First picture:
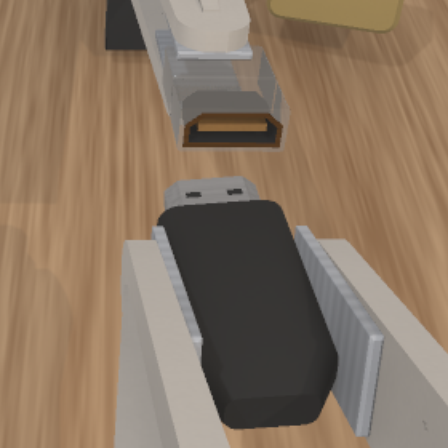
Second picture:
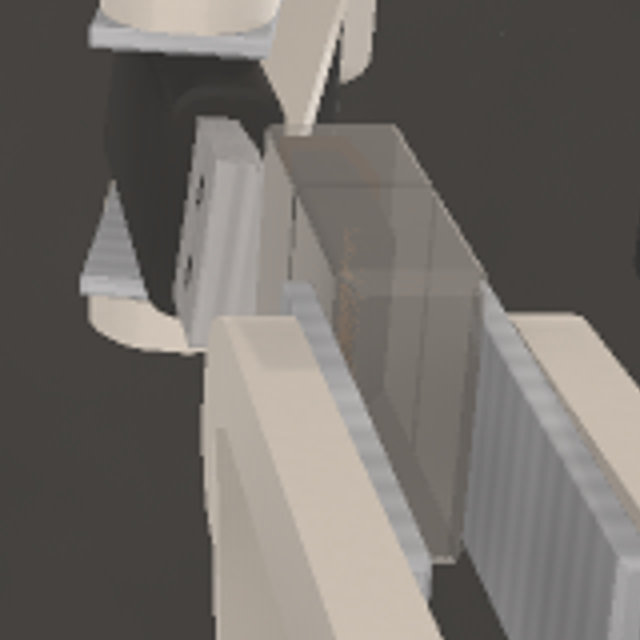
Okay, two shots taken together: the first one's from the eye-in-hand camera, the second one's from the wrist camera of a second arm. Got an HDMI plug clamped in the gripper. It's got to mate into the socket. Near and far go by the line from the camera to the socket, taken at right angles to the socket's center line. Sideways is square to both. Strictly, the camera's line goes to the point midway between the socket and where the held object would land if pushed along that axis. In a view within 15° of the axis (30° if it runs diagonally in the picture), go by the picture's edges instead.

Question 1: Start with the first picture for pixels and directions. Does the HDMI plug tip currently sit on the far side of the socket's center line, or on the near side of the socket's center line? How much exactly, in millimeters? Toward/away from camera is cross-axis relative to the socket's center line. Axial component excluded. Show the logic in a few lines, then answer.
The first picture: tip at (209,189), socket at (233,130)
The second picture: tip at (235,259), socket at (323,255)
Let g be the gap along the axis, d the offset away from the first picture's camera, and s the offset to the right in the first picture
s ≈ -6.3 mm
In the first picture it looks 7.5 mm out along the axis: 0.54 g + 0.84 d + 0.03 s = 7.5
In the second picture it looks -5.5 mm across the axis (right is positive): -0.69 d + 0.72 s = -5.5
Solving: g = 12.1 mm, d = 1.4 mm
Answer: far side, 1.4 mm
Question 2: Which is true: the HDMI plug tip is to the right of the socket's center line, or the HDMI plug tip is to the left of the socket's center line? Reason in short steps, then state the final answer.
Tip at (209,189), socket at (233,130)
Gap along the axis ≈ 12.0 mm
Pushed straight in, it lands at (198,148)
Its miss has a component of 38.8 px left
Scale that way ≈ 6.2 px/mm
Offset = 38.8 / 6.2 = 6.3 mm
Answer: left
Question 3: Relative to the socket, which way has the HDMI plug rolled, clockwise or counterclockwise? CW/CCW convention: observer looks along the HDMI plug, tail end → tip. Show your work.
Across its tip, its midline runs from (163,192) to (254,185)
Matched to the socket, that would run from (163,189) to (254,189)
So it's rolled about 5° counterclockwise
Answer: counterclockwise
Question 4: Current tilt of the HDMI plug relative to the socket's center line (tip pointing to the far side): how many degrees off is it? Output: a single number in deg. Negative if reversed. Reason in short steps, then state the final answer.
If it were straight, the HDMI plug would be seen about 36° from end-on
It's seen about 37° from end-on
Its tail end leans 37 - 36 = 1° to the far side, so its tip points to the near side
Answer: -1
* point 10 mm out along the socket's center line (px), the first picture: (244,163)
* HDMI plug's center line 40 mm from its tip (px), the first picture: (263,381)
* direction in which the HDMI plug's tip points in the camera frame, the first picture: [-0.03, -0.56, 0.83]
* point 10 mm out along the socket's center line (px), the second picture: (296,197)
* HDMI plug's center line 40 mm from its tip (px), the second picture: (161,66)
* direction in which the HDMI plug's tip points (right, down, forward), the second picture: [0.04, 0.37, -0.93]
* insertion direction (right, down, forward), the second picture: [0.03, 0.35, -0.94]
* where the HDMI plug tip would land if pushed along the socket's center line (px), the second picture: (262,333)
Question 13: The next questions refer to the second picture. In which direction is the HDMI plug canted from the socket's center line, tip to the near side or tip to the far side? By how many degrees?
far side, 1°
